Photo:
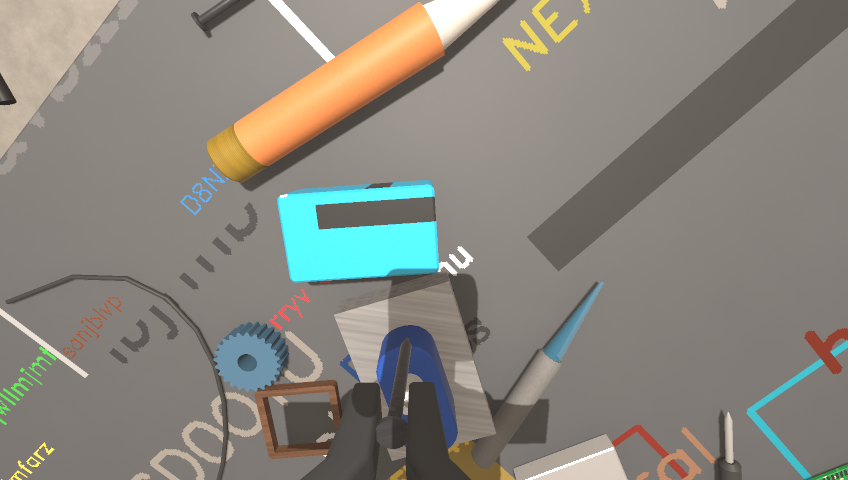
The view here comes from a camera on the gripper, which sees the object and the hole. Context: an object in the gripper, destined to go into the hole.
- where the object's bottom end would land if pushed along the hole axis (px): [409, 317]
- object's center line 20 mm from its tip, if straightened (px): [403, 382]
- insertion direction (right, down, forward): [0.00, -0.24, 0.97]
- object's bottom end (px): [407, 338]
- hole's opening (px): [408, 403]
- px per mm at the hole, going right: 3.0
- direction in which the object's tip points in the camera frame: [0.04, -0.24, 0.97]
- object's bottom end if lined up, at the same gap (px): [407, 432]
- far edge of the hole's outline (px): [408, 407]
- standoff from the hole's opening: 12.8 mm
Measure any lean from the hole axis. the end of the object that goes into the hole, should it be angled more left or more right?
left
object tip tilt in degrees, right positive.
2
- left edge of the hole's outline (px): [403, 403]
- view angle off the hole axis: 38 deg
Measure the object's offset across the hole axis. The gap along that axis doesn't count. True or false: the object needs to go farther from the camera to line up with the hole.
True
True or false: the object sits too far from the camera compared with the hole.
False
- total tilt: 2 deg
